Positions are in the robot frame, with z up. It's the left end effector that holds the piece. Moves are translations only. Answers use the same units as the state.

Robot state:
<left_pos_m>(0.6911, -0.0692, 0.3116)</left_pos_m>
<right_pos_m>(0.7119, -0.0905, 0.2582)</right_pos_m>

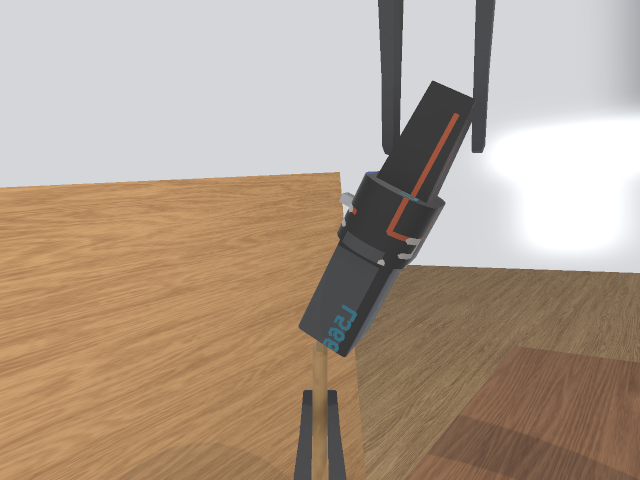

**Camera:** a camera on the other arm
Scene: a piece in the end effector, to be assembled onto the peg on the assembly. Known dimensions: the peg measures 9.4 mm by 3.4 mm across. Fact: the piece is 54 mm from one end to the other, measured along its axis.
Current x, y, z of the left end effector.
(0.6911, -0.0692, 0.3116)
